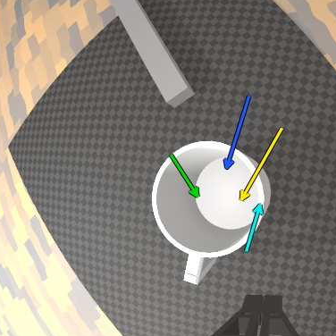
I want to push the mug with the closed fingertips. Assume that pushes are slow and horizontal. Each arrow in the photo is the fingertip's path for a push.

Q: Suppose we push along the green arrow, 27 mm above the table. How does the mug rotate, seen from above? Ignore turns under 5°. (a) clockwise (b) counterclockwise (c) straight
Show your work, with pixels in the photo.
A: The push goes from (171, 155) to (197, 195).
In the photo, it goes mostly down.
The center of mass is at (220, 201).
The push's line passes left of the center of mass.
Pushing down, left of the center of mass, turns it counterclockwise.
Answer: b
